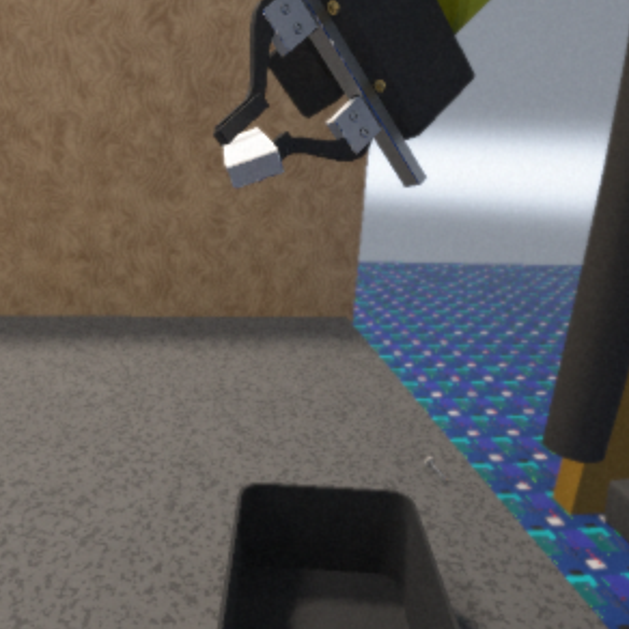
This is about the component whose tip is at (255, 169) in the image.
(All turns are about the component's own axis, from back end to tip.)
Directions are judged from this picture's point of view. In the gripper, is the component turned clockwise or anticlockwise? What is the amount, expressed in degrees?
20° clockwise
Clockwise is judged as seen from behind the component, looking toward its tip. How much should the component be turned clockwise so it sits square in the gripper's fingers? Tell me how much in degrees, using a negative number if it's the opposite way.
20
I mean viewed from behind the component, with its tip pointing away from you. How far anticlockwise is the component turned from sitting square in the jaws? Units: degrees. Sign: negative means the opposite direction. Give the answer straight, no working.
20
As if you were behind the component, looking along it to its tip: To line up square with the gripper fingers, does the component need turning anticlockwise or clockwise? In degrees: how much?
20° clockwise
